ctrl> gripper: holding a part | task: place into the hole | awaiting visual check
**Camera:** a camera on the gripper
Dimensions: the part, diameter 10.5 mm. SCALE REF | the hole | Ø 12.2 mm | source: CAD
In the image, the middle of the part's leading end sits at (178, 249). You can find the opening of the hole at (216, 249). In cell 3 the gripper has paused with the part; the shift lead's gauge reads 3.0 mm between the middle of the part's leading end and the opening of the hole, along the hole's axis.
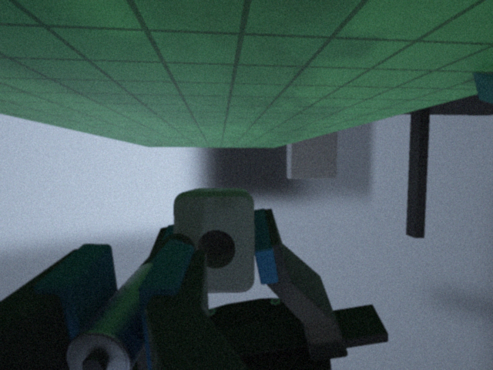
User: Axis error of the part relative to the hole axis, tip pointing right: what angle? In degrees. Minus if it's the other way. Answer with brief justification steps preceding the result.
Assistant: Tip at (178, 249)
30 mm back along its center line: (136, 308)
If it were straight, that would be at (150, 285)
The difference has a component of 15.2 px left
At about 5.02 px/mm, that's 15.2 / 5.02 = 3.0 mm
Its back end leans asin(3.0 / 30) = 6° that way, so its tip points right
So: 6
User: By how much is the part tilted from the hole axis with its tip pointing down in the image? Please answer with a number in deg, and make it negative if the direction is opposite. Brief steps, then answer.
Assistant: Tip at (178, 249)
30 mm back along its center line: (136, 308)
If it were straight, that would be at (150, 285)
The difference has a component of 24.1 px down in the image
At about 4.92 px/mm, that's 24.1 / 4.92 = 4.9 mm
Its back end leans asin(4.9 / 30) = 9° that way, so its tip points up in the image
So: -9
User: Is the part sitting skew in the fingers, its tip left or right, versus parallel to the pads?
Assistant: right
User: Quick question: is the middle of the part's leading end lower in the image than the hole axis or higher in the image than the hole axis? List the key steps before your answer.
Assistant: Tip at (178, 249), hole at (216, 249)
Gap along the axis ≈ 3.0 mm
Pushed straight in, it lands at (180, 247)
Its miss has a component of 2.5 px up in the image
Scale that way ≈ 3.18 px/mm
Offset = 2.5 / 3.18 = 0.8 mm
So: higher
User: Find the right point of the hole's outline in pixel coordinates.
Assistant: (235, 249)
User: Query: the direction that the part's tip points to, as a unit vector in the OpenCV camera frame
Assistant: [0.07, -0.19, 0.98]
